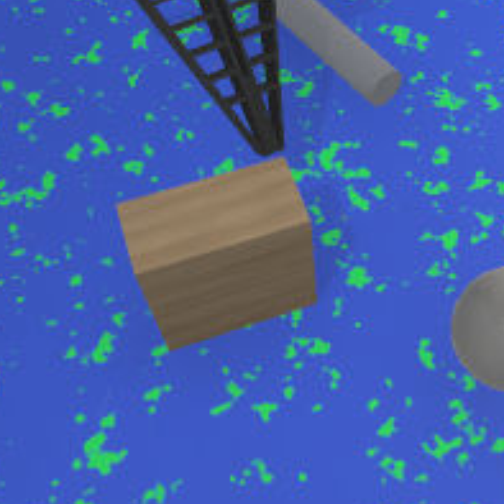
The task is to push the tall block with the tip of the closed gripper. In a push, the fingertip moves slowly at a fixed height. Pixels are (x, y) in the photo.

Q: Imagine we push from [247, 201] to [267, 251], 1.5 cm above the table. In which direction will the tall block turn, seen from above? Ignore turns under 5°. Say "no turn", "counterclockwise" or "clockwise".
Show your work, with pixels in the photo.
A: In the photo, it goes mostly down.
The center of mass is at [224, 257]. Projected to the push's height, it's at [230, 279].
The push's line passes right of the center of mass.
Pushing down, right of the center of mass, turns it clockwise.
Answer: clockwise
